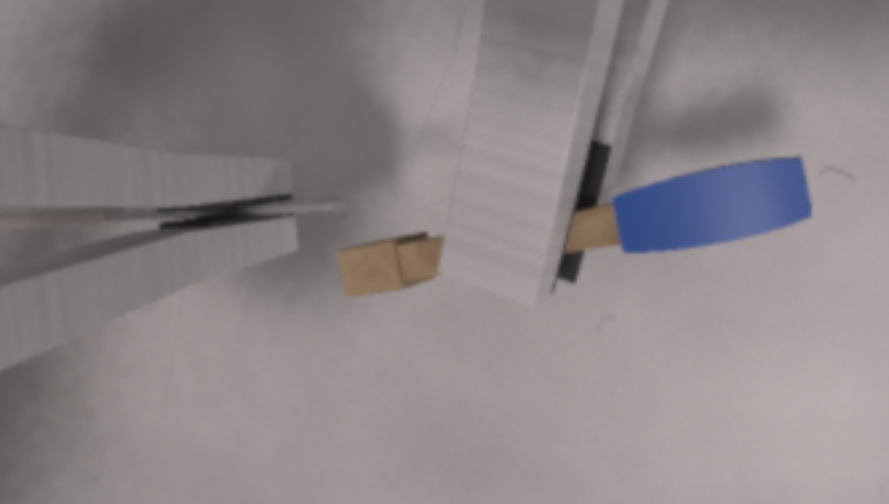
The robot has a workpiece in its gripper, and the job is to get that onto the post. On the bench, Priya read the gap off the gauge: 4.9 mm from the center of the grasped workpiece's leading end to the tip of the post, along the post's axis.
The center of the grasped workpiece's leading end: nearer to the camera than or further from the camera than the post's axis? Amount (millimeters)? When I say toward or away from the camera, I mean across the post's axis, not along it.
Nearer, 2.5 mm

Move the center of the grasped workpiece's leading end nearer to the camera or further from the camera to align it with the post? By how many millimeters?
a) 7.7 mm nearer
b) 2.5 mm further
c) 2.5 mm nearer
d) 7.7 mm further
b

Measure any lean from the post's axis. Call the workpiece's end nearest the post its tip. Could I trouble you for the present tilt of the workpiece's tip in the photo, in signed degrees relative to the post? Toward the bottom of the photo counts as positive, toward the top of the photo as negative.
+8°

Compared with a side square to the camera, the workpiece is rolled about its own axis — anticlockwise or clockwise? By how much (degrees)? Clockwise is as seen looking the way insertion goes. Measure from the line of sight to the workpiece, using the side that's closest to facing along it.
Anticlockwise, 3°

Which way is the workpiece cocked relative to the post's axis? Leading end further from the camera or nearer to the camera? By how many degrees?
Nearer, 1°
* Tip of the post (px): [338, 205]
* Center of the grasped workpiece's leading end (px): [359, 269]
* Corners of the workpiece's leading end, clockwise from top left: [335, 250], [372, 241], [381, 286], [345, 298]
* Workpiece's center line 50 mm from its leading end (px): [716, 203]
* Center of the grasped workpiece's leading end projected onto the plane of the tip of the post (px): [330, 269]
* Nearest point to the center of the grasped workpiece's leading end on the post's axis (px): [367, 203]
